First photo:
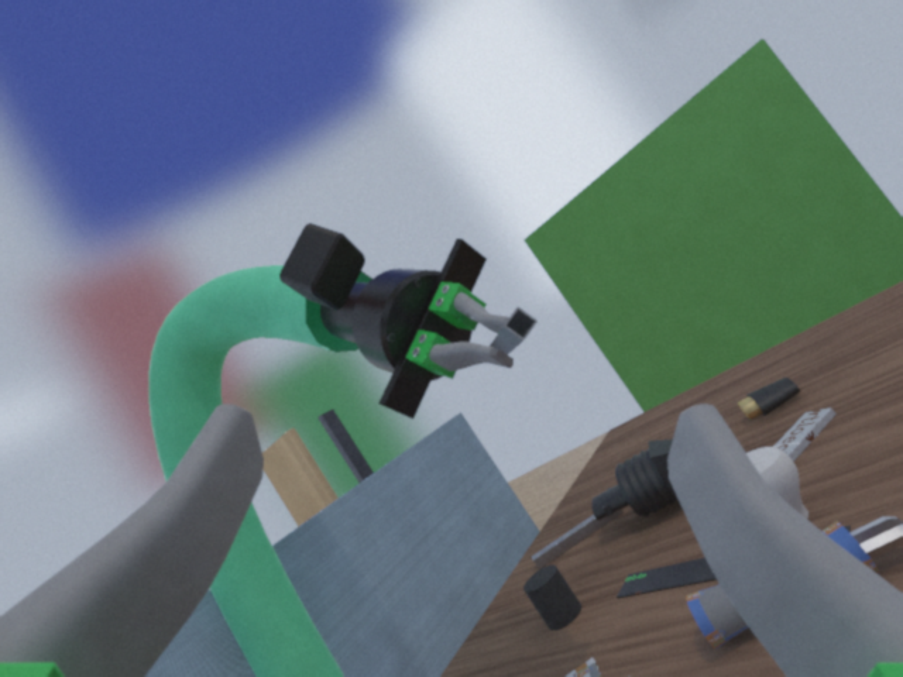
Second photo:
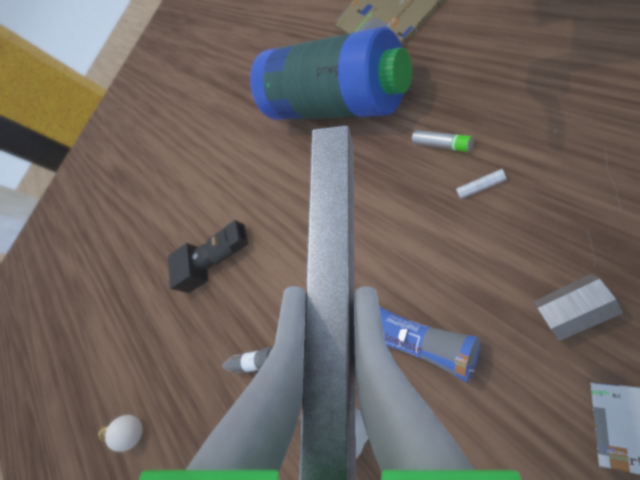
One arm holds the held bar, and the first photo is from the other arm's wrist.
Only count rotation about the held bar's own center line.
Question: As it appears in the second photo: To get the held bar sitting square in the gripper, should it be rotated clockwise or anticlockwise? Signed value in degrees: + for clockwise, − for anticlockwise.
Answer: 11.8

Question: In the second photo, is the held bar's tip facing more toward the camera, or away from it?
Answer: Away

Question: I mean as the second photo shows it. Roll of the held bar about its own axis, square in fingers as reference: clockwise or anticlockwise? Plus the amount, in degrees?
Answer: 11.8° anticlockwise

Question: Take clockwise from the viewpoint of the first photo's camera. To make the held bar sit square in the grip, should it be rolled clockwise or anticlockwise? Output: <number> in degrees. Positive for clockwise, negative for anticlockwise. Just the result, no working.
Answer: -11.8
